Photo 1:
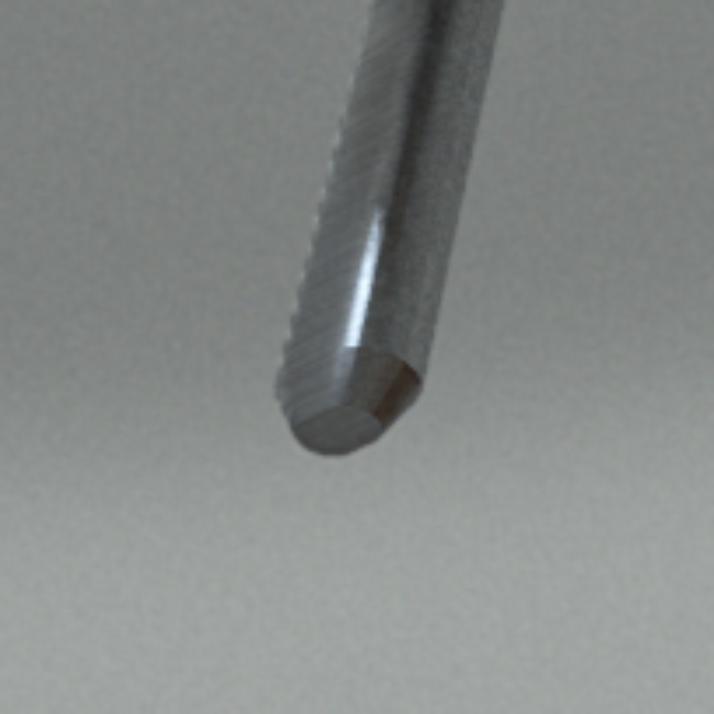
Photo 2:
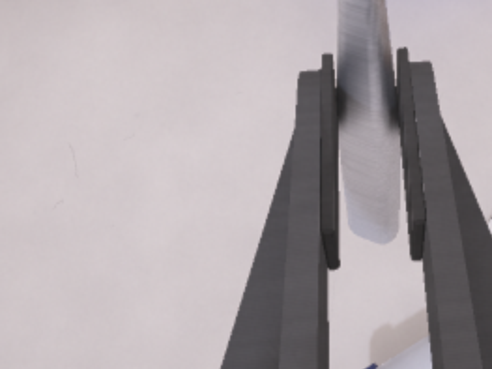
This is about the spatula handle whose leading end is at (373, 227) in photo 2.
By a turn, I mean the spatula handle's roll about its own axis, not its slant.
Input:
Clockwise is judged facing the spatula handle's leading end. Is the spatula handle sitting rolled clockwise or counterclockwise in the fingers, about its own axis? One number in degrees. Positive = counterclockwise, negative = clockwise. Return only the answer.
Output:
24
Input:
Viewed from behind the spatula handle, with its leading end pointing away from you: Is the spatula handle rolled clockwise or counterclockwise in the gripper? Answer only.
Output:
Clockwise
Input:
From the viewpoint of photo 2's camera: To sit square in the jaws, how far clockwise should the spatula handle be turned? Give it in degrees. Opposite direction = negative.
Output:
-24
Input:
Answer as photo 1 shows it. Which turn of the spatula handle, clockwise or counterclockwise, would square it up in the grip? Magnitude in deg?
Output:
24 deg clockwise
